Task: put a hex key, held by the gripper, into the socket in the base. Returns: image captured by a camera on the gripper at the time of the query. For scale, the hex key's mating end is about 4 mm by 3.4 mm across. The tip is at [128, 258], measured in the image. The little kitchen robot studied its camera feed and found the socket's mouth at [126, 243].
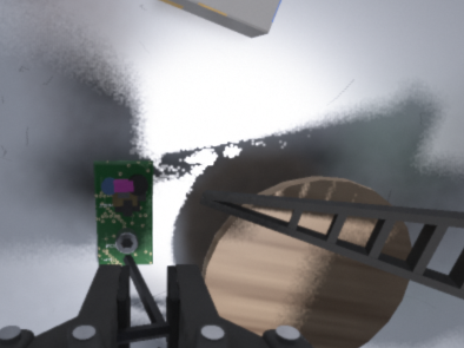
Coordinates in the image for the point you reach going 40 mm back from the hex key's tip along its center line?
[158, 322]
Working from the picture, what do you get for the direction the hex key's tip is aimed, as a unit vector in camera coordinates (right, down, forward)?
[-0.25, -0.33, 0.91]
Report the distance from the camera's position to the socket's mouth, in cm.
14.9 cm
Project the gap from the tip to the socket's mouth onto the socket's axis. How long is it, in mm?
9.4 mm
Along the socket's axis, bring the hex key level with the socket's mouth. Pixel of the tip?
[127, 248]
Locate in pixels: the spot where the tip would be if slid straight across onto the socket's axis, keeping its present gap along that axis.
[127, 254]
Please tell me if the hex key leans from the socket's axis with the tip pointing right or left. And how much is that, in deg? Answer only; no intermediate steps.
Left, 10 degrees
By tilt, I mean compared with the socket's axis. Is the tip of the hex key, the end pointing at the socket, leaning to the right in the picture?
No
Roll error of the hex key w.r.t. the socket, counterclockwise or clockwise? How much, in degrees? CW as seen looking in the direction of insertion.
Unclear from this view: probably between 11 degrees clockwise and 19 degrees counterclockwise. A closer look or another angle would help.
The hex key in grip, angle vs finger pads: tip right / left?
Left
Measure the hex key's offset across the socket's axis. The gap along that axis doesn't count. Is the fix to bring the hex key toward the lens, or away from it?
Toward the lens, 1.8 mm.
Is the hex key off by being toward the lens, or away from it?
Away from the lens, 1.8 mm.
